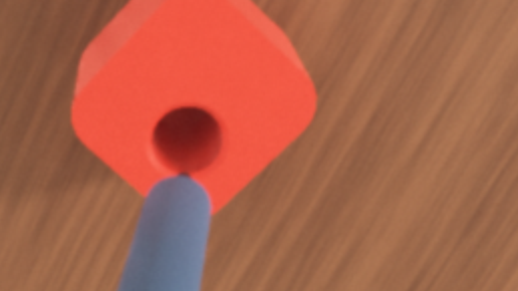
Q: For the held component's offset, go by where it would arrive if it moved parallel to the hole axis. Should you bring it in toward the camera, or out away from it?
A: Out away from it

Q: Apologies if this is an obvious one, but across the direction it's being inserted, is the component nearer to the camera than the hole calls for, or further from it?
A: nearer

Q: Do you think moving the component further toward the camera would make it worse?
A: Yes

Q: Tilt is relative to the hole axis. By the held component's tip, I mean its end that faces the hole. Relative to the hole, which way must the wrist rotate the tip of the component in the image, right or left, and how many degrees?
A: Left, 7 degrees

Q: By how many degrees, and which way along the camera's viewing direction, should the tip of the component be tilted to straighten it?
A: 2° toward the camera

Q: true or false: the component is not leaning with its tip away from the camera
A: false

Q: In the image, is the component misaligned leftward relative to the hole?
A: Yes

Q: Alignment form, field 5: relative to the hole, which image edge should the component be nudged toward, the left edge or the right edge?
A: Right edge

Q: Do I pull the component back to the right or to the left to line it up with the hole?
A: right
